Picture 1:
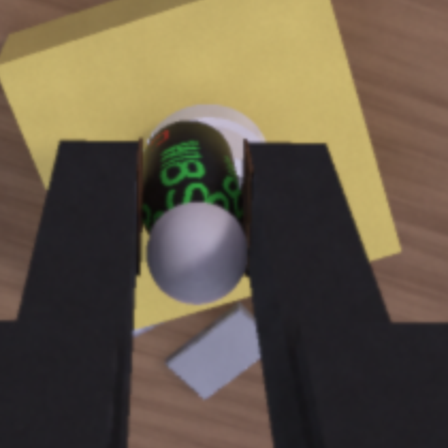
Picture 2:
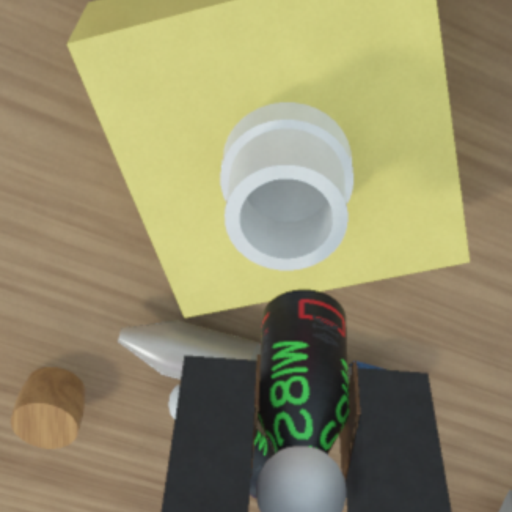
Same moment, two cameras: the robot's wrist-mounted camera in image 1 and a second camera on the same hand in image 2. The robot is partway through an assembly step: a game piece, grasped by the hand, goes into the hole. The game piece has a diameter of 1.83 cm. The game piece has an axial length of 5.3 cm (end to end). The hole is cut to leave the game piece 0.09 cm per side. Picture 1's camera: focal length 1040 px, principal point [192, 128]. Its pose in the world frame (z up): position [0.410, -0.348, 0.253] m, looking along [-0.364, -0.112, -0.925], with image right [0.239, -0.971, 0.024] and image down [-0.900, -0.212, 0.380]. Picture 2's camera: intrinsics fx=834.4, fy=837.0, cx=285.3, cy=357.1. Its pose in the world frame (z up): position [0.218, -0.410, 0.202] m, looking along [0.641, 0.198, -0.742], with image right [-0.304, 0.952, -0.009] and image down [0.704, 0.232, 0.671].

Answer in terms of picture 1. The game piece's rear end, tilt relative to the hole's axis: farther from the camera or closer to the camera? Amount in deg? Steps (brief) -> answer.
If it were straight, the game piece would be seen about 24° from end-on
It's seen about 19° from end-on
Its rear end leans 24 - 19 = 5° closer to the camera, so its leading end points farther from the camera
=> 5° closer
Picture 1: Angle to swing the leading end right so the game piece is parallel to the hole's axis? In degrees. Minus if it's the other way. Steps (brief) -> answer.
Leading end at [187, 162]
50 mm back along its center line: [198, 267]
If it were straight, that would be at [194, 293]
The difference has a component of 6.0 px right
At about 6.41 px/mm, that's 6.0 / 6.41 = 0.9 mm
Its rear end leans asin(0.9 / 50) = 1° that way, so its leading end points left
=> 1
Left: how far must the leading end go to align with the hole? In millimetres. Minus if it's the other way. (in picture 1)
-4.0
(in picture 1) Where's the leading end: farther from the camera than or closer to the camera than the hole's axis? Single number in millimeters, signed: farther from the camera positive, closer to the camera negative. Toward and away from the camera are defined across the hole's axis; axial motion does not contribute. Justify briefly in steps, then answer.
Picture 1: leading end at [187, 162], hole at [210, 209]
Picture 2: leading end at [304, 318], hole at [286, 220]
Let g be the gap along the axis, d the offset away from picture 1's camera, and s the offset to the right in picture 1
s ≈ -4.0 mm
In picture 1 it looks -9.6 mm out along the axis: 0.45 g + 0.89 d + 0.02 s = -9.6
In picture 2 it looks 21.0 mm out along the axis: 0.54 g - 0.84 d + 0.01 s = 21.0
Solving: g = 12.5 mm, d = -17.0 mm
=> -17.0
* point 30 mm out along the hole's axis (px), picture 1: [216, 279]
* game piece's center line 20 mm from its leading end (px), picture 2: [302, 388]
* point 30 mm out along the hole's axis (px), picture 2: [284, 308]
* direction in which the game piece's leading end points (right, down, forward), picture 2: [0.03, -0.73, 0.68]
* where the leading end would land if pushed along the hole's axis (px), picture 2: [303, 284]
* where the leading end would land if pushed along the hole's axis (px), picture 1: [186, 138]
